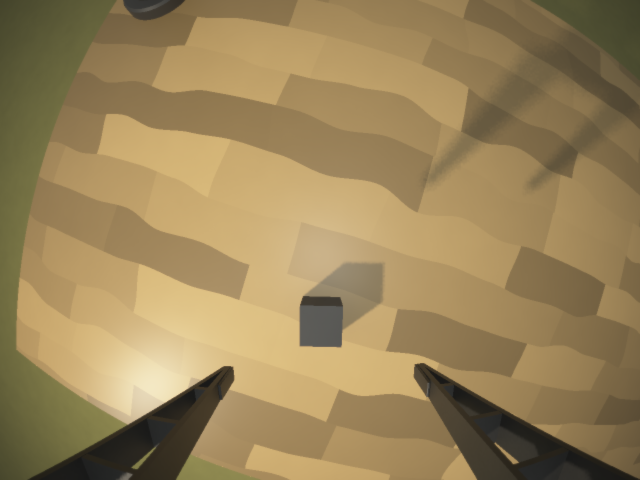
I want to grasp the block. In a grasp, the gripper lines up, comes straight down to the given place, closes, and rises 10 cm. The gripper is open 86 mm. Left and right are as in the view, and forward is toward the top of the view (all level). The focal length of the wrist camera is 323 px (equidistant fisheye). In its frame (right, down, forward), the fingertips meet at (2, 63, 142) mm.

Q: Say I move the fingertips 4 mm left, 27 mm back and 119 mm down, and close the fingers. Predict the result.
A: The fingers miss it, and close on air.

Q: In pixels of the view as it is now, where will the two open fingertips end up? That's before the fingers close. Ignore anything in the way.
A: (267, 345) and (369, 344)

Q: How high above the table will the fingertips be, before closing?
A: 14 mm
